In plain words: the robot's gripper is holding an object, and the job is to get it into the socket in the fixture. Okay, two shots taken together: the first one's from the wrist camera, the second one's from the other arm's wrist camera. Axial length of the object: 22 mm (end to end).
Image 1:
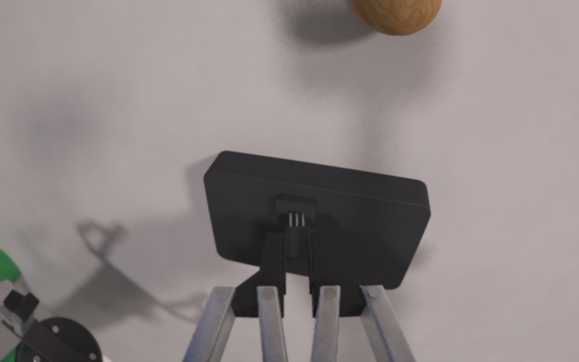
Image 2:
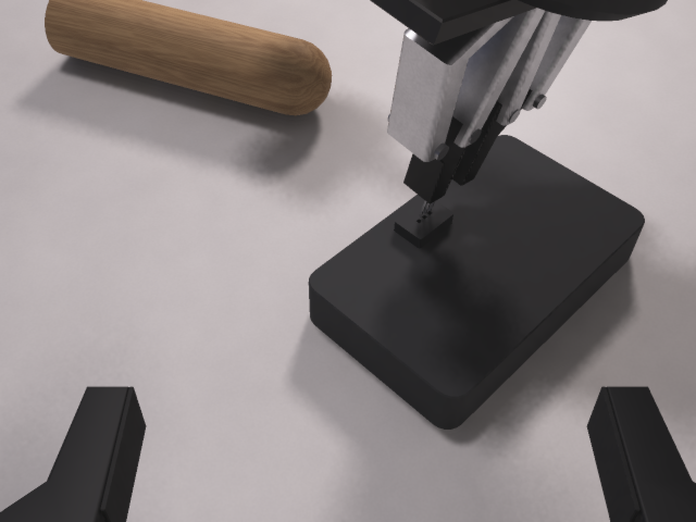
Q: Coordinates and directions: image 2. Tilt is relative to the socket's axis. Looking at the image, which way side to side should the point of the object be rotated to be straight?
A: Right
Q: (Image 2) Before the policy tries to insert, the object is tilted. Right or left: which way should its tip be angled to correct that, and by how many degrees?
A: Right, 13 degrees
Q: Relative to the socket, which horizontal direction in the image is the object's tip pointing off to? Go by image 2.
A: Left
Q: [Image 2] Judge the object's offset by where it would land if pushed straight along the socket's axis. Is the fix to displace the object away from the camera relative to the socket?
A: No
